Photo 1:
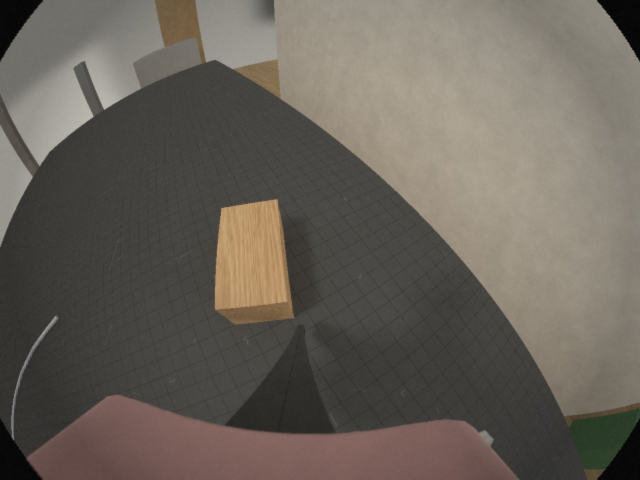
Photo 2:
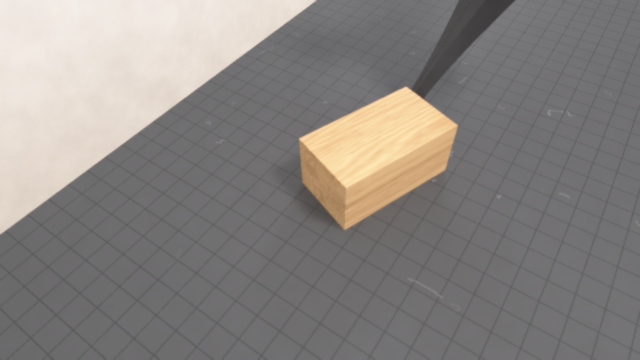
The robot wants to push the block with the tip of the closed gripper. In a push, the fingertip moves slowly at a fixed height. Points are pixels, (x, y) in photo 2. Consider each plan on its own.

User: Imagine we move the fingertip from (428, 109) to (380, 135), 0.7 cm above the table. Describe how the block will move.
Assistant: It slides, and turns counterclockwise by about 15° (seen from above).

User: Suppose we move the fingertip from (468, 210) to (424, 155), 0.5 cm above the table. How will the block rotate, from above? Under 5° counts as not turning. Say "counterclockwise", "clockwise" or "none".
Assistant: counterclockwise

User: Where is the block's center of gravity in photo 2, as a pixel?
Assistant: (376, 155)

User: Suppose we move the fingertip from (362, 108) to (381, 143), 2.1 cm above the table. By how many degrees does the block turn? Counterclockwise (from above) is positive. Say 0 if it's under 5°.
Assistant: -19

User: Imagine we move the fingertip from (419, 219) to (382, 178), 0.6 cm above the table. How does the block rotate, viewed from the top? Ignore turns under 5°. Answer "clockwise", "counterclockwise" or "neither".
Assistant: neither

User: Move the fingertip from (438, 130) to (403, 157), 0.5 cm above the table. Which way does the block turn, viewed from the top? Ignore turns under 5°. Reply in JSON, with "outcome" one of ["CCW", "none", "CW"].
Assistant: {"outcome": "none"}
